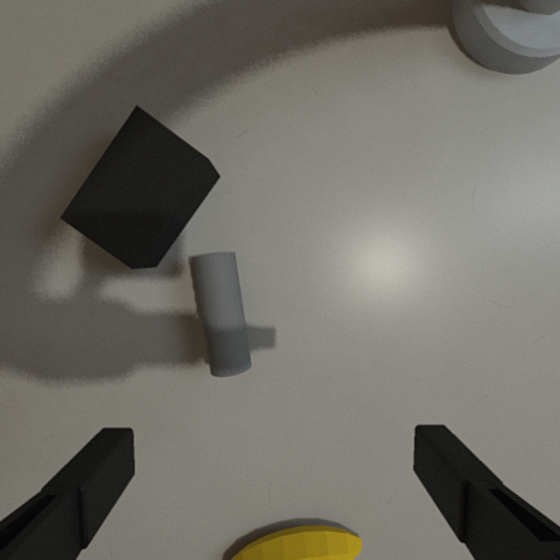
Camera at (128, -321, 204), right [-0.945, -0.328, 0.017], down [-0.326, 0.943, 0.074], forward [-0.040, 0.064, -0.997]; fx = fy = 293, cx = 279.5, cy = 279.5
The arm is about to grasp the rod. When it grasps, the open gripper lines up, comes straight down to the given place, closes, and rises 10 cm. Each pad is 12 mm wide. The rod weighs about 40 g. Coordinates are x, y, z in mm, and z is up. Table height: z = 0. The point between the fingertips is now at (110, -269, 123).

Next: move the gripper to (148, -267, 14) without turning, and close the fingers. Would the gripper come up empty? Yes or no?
No

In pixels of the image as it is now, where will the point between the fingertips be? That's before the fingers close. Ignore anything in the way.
(219, 326)

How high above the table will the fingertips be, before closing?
14 mm
